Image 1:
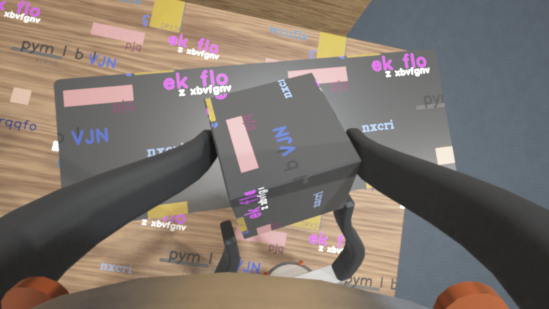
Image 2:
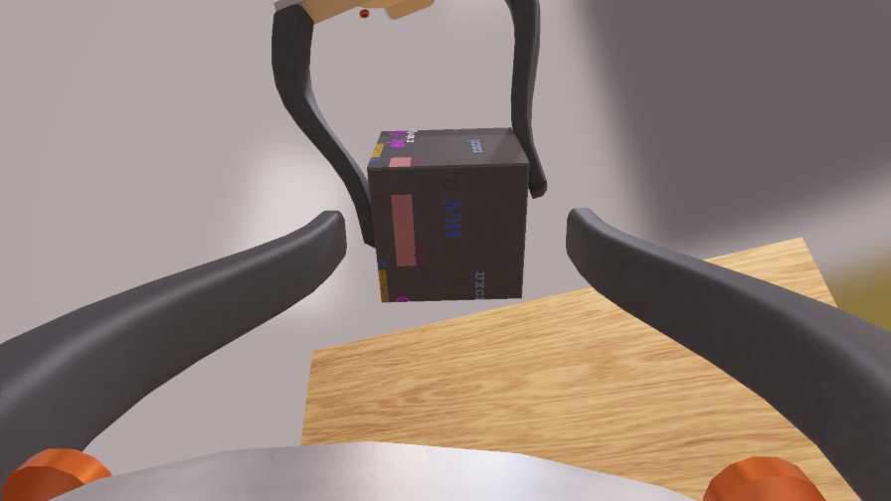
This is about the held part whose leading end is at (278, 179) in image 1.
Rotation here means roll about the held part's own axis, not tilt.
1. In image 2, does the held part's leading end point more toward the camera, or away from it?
toward
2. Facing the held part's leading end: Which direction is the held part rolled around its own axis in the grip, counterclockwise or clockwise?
clockwise
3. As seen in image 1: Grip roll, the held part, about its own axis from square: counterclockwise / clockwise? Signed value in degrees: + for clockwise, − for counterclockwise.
-18
